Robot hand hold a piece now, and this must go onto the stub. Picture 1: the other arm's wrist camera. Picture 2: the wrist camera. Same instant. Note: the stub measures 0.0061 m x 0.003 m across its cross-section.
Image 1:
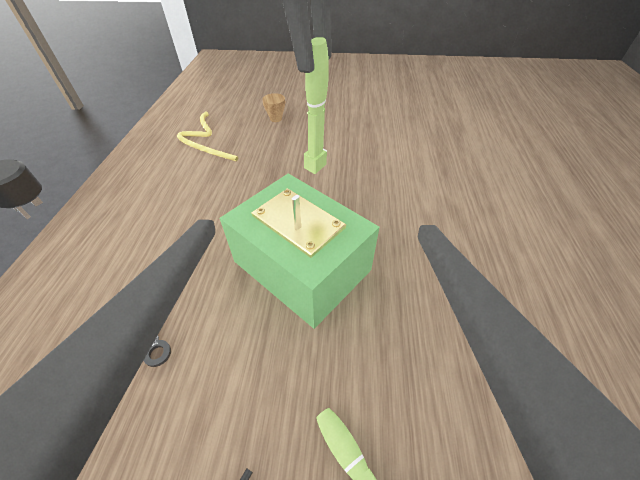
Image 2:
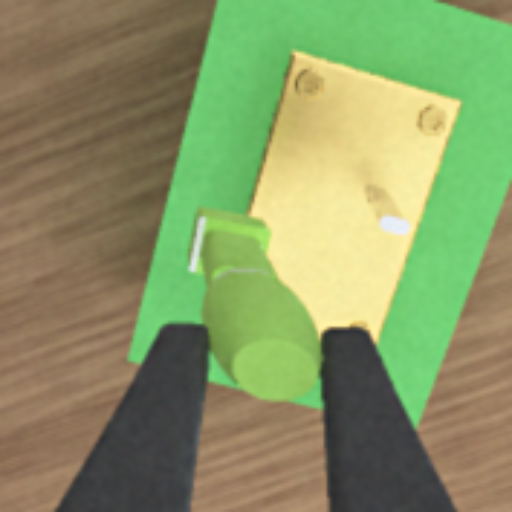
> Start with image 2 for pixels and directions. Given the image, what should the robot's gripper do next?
Tilt the piece's tail end 5° to the left and 4° toward the bottom of the picture, pivoting on its leading end. Roll it 3° clockwise, as seen from its tail end. Move the piece 34.2 mm to the right and 1.8 mm toward the top of the picture. Then push it straight on.
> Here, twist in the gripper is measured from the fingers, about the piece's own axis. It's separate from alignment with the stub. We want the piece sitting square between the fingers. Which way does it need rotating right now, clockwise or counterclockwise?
It needs rotating counterclockwise, by 11°.
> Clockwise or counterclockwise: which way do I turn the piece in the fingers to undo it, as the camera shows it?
counterclockwise
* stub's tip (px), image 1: [295, 197]
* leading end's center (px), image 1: [315, 166]
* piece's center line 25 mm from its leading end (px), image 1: [315, 138]
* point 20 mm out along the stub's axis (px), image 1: [293, 173]
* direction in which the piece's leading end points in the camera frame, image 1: [-0.03, 0.57, 0.82]
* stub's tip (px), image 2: [394, 225]
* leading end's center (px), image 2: [226, 238]
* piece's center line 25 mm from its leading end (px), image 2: [235, 264]
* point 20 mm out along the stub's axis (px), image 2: [410, 252]
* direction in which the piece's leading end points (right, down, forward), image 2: [-0.11, -0.31, 0.94]
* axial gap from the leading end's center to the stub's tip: 2.5 mm
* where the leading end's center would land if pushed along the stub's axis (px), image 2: [226, 235]
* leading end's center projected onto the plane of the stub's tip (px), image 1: [315, 169]
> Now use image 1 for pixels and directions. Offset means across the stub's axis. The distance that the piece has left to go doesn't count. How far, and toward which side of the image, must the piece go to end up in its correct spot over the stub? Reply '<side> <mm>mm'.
left 15.1mm
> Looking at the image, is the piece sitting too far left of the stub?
No
